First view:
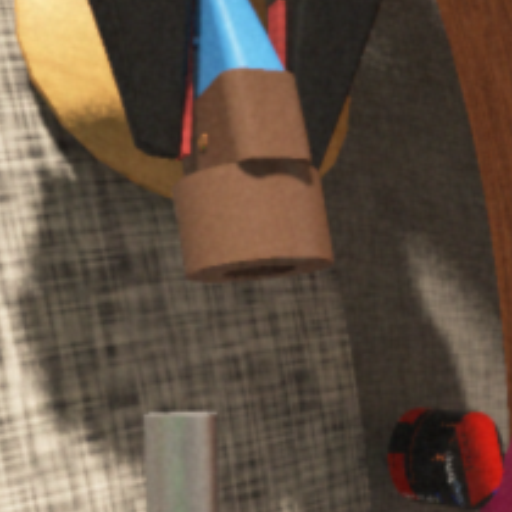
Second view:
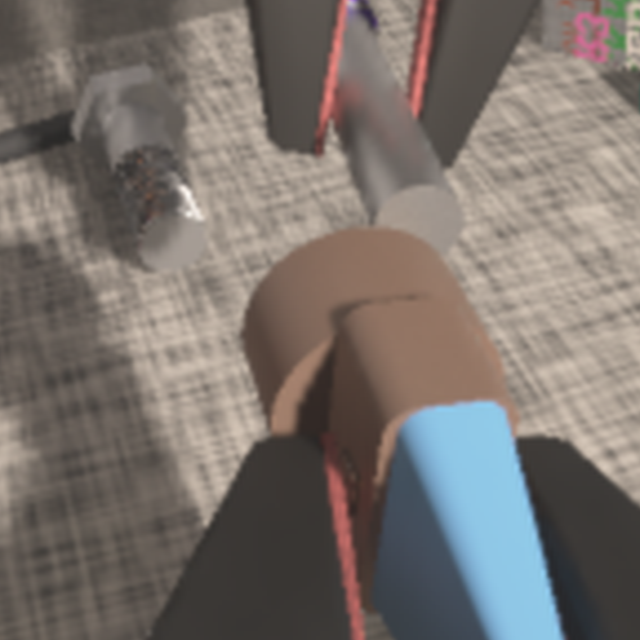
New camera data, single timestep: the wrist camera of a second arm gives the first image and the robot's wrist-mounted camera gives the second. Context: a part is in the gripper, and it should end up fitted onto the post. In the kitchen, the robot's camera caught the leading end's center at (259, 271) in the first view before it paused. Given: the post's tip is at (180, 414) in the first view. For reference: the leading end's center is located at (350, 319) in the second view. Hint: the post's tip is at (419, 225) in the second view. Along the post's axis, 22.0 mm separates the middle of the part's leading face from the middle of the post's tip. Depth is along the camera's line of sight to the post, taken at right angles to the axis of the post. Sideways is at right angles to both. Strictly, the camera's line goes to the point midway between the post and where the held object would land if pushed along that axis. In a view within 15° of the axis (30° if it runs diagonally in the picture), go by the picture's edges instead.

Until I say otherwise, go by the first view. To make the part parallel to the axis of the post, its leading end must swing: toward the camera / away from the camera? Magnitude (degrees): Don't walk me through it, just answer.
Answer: Toward, 1 deg
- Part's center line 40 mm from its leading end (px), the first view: (217, 40)
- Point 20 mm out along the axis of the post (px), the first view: (175, 283)
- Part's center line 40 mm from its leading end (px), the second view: (477, 615)
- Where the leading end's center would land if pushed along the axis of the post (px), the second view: (316, 208)
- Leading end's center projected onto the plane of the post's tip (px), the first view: (264, 413)
